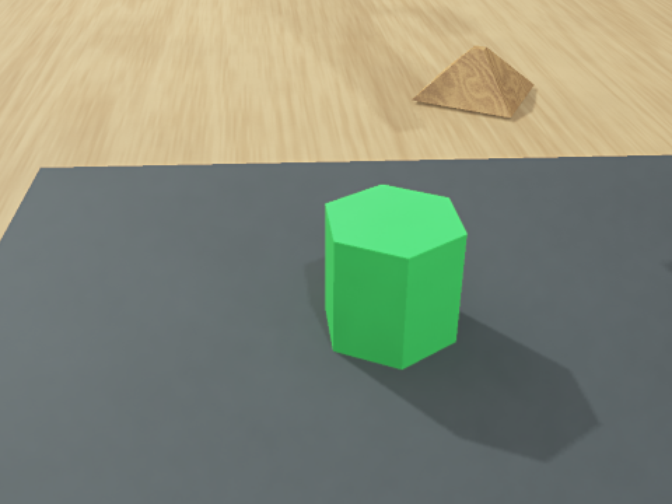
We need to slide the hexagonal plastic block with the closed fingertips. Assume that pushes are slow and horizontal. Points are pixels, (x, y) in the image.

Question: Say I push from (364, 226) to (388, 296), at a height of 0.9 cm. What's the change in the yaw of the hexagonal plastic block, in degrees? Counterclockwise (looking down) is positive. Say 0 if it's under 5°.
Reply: 0
